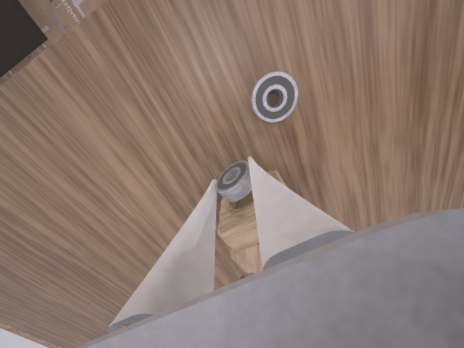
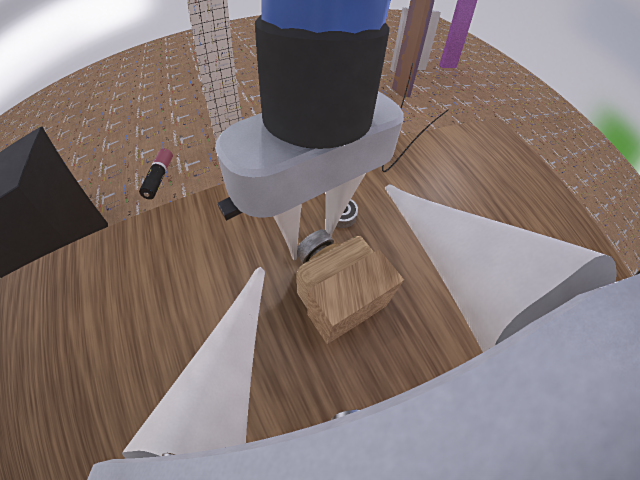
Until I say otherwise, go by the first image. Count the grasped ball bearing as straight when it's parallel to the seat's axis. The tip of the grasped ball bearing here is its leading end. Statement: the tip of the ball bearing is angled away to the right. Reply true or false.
true
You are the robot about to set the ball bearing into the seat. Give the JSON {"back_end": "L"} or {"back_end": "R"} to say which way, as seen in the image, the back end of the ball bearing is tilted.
{"back_end": "L"}
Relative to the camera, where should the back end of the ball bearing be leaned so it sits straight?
Away from the camera
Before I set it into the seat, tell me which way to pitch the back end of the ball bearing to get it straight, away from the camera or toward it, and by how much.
Away from the camera by 4°
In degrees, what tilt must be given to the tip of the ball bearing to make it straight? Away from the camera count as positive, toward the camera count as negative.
-4°
